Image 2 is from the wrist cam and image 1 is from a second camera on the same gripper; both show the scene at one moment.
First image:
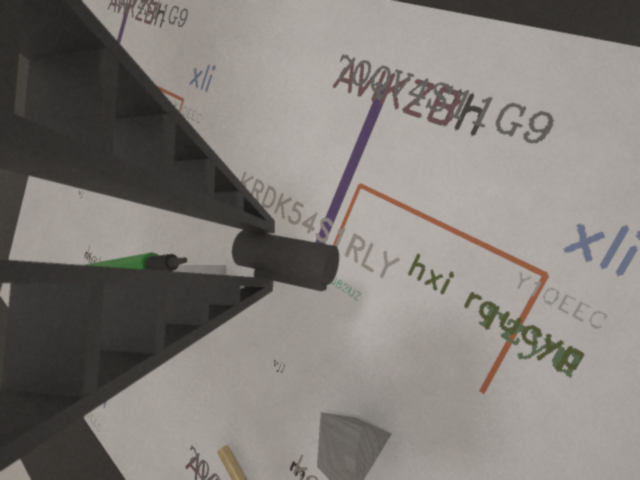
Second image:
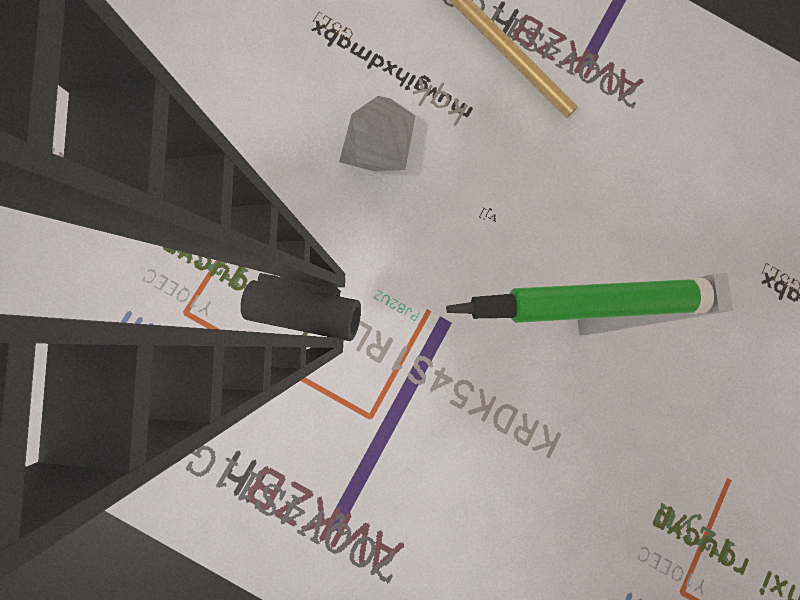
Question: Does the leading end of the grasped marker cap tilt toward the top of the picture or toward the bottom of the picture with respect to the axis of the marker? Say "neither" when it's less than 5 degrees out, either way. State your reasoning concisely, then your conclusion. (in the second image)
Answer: Leading end at (355, 320)
30 mm back along its center line: (258, 301)
If it were straight, that would be at (248, 326)
The difference has a component of 24.8 px toward the top of the picture
At about 3.45 px/mm, that's 24.8 / 3.45 = 7.2 mm
Its tail end leans asin(7.2 / 30) = 14° that way, so its leading end points toward the bottom of the picture
Final answer: down
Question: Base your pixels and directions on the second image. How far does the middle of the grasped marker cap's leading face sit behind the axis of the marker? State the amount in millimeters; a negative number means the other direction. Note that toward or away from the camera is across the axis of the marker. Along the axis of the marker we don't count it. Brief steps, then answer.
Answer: The second image: leading end at (355, 320), marker at (446, 309)
The first image: leading end at (242, 247), marker at (185, 260)
Let g be the gap along the axis, d the offset away from the second image's camera, and s the offset downward in the second image
s ≈ 1.9 mm
In the second image it looks 26.4 mm out along the axis: 0.98 g + 0.17 d = 26.4
In the first image it looks 18.4 mm out along the axis: 0.61 g + 0.77 d + 0.19 s = 18.4
Solving: g = 26.5 mm, d = 2.4 mm
Final answer: 2.4
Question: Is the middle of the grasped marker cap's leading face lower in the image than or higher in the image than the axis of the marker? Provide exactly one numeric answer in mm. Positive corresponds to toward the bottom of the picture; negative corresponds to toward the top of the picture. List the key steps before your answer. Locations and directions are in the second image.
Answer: Leading end at (355, 320), marker at (446, 309)
Gap along the axis ≈ 26.4 mm
Pushed straight on, it lands at (445, 315)
Its miss has a component of 6.5 px toward the bottom of the picture
Scale that way ≈ 3.46 px/mm
Offset = 6.5 / 3.46 = 1.9 mm
Final answer: 1.9
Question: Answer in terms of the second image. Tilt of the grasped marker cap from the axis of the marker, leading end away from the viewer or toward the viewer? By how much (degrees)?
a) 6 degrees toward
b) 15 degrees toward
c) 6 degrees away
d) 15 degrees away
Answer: b
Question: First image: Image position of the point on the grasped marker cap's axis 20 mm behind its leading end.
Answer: (295, 258)
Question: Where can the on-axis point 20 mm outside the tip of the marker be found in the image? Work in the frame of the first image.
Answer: (223, 254)
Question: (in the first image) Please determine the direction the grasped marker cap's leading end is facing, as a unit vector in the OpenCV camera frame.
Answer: [-0.91, -0.16, 0.39]
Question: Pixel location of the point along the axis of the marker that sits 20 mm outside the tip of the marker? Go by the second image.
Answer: (377, 313)
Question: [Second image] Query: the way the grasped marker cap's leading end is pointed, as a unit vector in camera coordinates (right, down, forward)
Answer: [0.97, 0.18, -0.17]
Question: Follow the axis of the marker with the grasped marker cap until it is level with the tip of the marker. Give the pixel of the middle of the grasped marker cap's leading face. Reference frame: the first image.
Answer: (191, 255)
